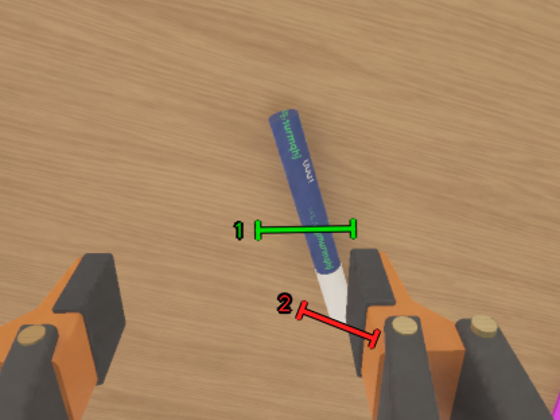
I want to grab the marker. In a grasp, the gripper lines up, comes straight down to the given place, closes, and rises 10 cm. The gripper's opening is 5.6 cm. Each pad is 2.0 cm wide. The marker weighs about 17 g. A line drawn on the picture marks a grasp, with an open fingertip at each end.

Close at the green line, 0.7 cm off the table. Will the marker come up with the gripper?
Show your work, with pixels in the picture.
Open fingertips: (257, 230) and (353, 228)
Way in: clear.
The fingers overlap it by 0.9 cm from their tips.
Width at the pads: 2.0 cm
Once gripped, the pads press on it head-on.
Weight: about 17 g
Center of mass: (315, 226), 0.3 cm horizontally from the middle of where it's gripped
The pads can hold that.
Answer: Yes
